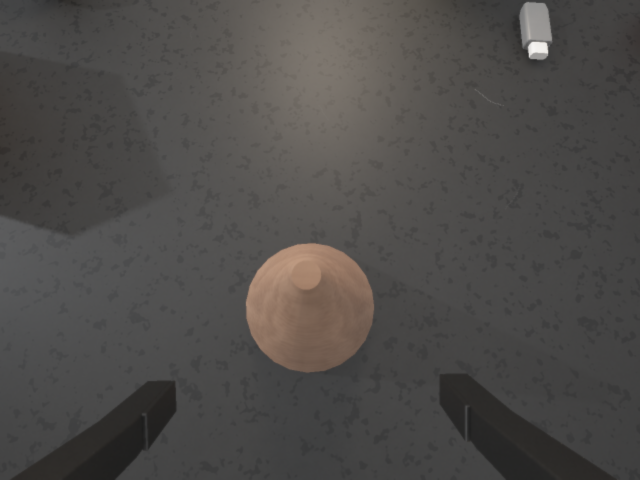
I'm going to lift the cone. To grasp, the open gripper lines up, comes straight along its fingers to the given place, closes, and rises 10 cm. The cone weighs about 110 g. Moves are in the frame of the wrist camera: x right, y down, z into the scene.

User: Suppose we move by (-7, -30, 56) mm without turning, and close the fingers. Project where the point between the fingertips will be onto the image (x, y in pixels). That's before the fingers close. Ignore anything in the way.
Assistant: (297, 283)

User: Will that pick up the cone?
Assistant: Yes

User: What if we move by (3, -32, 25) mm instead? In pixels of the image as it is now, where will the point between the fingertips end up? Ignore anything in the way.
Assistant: (317, 287)

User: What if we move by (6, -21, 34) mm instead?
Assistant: (324, 311)

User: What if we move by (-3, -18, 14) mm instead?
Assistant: (302, 329)

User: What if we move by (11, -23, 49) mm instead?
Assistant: (334, 301)
